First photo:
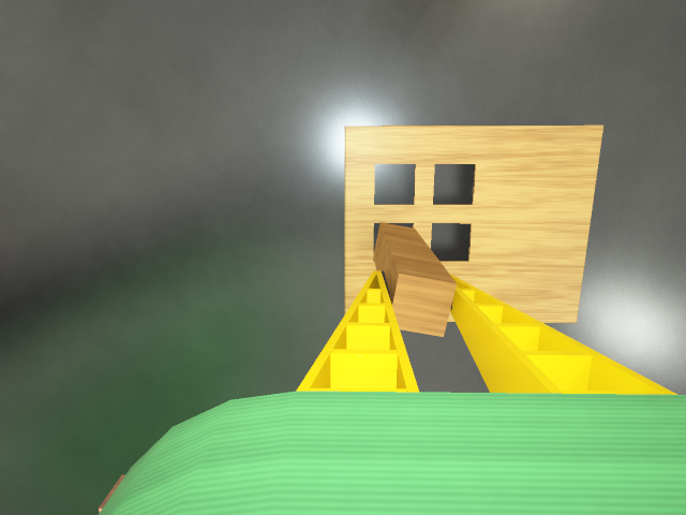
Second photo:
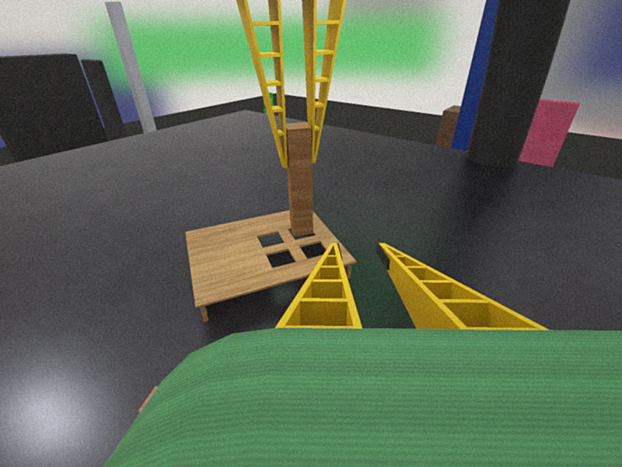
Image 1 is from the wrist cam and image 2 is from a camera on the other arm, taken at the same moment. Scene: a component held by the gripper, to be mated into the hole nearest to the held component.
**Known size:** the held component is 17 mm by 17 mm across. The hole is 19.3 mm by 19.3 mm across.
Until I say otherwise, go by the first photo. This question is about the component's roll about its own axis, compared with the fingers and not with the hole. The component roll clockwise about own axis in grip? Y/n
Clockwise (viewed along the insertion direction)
Yes

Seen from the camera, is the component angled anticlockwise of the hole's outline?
No

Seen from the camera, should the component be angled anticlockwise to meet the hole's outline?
Yes

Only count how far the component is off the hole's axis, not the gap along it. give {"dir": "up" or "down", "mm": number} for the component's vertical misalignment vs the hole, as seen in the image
{"dir": "up", "mm": 0.8}
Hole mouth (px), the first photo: [393, 242]
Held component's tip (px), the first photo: [393, 242]
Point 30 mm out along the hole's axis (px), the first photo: [398, 257]
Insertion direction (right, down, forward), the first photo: [0.03, -0.24, 0.97]
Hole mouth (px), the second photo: [301, 231]
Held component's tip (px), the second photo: [301, 229]
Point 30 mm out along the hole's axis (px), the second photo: [300, 201]
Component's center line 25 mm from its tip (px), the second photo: [300, 204]
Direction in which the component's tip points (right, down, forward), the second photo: [0.02, 0.84, 0.55]
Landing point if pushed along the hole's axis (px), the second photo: [301, 232]
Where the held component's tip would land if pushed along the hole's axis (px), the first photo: [393, 240]

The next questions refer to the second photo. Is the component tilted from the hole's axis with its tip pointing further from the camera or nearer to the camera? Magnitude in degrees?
0 degrees

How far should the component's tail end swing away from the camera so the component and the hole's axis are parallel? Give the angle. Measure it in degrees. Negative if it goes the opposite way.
0
